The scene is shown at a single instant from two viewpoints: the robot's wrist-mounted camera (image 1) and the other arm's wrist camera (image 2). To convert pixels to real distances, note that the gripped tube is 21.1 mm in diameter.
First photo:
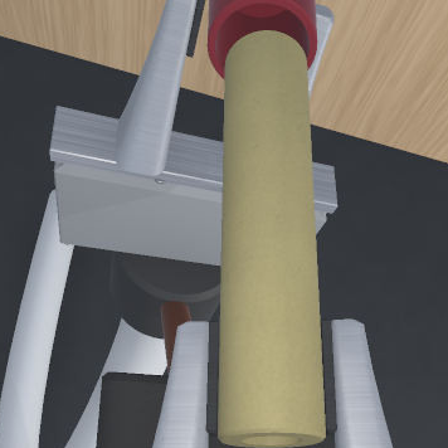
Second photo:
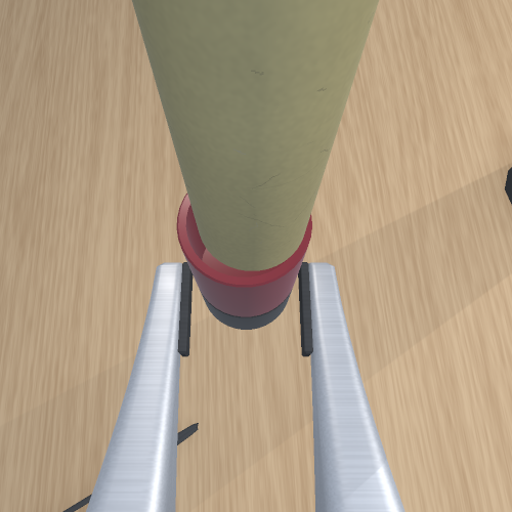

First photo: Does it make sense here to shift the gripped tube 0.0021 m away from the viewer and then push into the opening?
No. That move goes the wrong way. Shift the gripped tube 0.0021 m toward the viewer. Then push it straight in.
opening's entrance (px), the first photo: [262, 49]
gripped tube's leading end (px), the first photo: [265, 69]
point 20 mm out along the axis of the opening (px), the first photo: [262, 112]
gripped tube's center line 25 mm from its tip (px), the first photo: [267, 148]
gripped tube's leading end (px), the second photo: [251, 219]
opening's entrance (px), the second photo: [244, 221]
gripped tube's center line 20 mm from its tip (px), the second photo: [252, 158]
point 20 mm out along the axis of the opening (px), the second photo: [242, 165]
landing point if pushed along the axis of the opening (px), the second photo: [251, 228]
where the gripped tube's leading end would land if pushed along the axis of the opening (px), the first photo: [265, 56]
